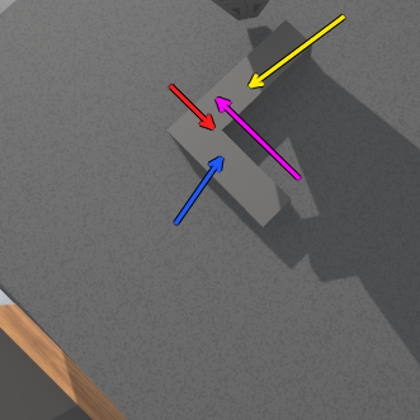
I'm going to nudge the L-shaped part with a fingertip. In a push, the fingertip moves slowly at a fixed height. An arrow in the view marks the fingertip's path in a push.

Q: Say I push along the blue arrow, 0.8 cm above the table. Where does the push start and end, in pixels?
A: From [176, 222] to [220, 158]

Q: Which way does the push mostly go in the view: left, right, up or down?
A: up

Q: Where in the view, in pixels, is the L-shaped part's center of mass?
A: [242, 123]

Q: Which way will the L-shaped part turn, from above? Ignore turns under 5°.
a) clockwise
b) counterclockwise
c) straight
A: c
